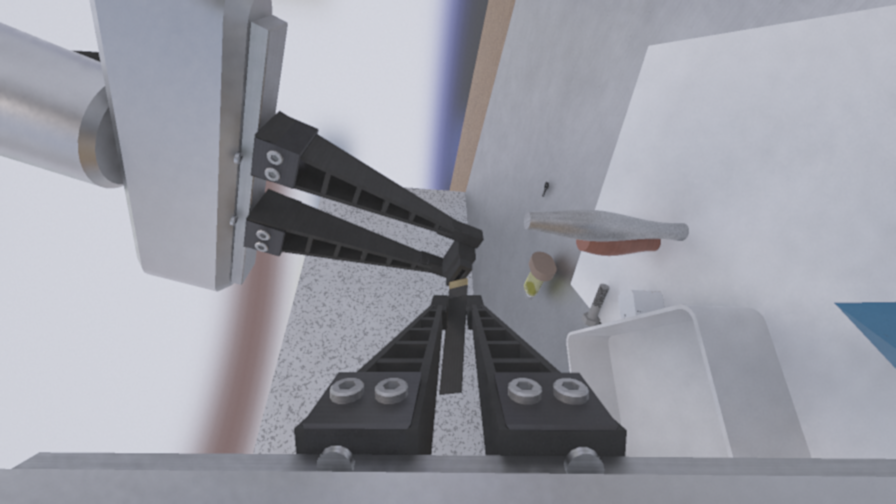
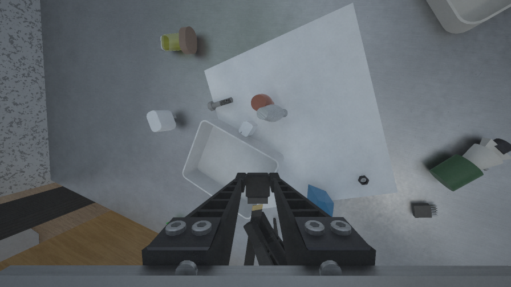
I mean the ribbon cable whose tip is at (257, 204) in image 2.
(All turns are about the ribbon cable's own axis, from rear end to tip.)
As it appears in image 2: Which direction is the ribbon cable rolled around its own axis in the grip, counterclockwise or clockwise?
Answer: clockwise
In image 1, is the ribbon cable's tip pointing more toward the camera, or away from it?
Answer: away
